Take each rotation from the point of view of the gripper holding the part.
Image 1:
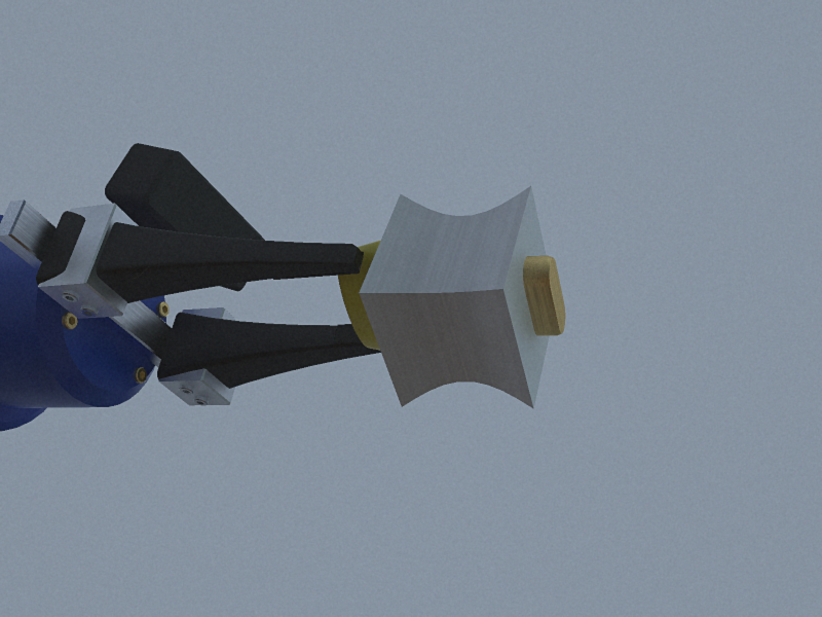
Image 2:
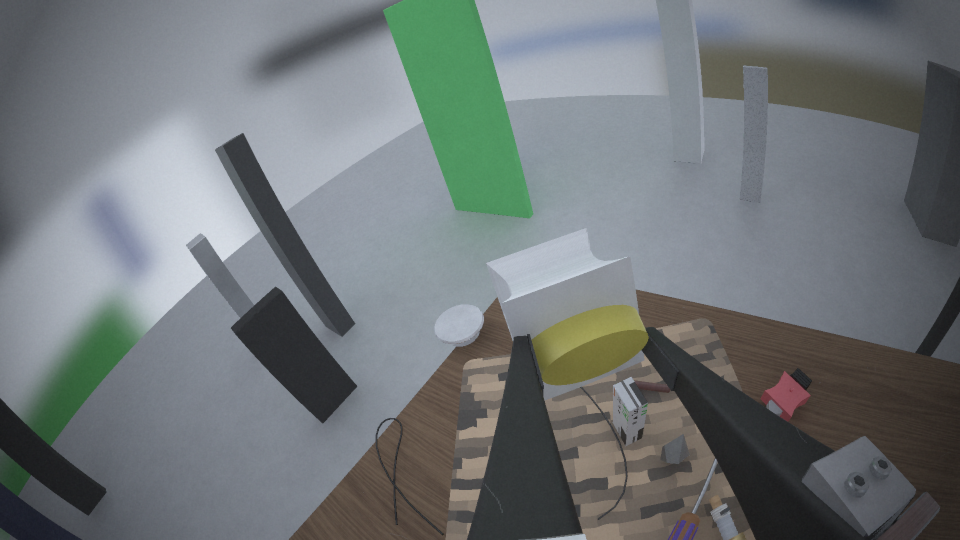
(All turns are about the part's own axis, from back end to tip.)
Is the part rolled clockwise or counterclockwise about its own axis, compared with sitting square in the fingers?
Counterclockwise

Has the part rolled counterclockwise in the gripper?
Yes
